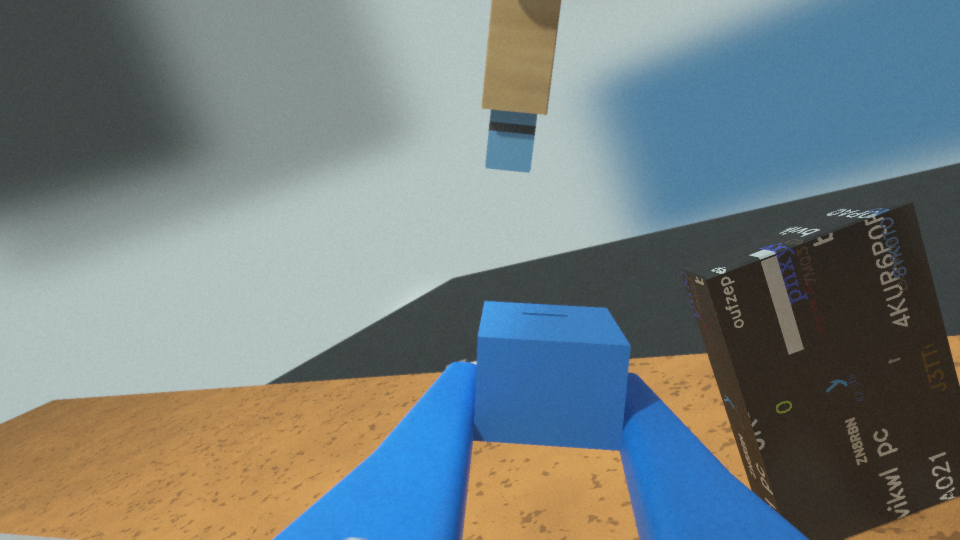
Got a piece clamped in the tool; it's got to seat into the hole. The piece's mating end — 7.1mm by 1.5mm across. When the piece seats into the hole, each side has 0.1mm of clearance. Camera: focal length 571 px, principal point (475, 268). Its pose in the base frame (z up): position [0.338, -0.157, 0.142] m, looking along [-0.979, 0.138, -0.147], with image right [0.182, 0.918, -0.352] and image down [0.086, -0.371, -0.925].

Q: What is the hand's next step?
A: Tilt the piece's tail end 4 degrees to the left and 4 degrees further from the camera, pivoting on its tip. Move the piece 7 mm to the right and 1 mm further from the camera. Then push it straight in.
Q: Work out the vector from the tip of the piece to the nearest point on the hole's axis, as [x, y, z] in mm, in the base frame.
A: [1.3, 6.8, -2.9]
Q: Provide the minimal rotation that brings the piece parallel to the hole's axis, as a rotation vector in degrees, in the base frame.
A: [2, -5, 2]
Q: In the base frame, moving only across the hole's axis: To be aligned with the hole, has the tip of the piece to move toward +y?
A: Yes
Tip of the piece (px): (507, 170)
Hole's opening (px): (545, 313)
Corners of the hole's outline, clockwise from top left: (523, 311), (567, 313), (568, 316), (523, 314)
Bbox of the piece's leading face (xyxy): [484, 167, 530, 172]
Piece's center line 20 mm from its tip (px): (522, 33)
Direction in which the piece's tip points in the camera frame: [-0.10, 0.96, 0.27]
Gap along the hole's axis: 23 mm
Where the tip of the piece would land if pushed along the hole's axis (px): (500, 312)
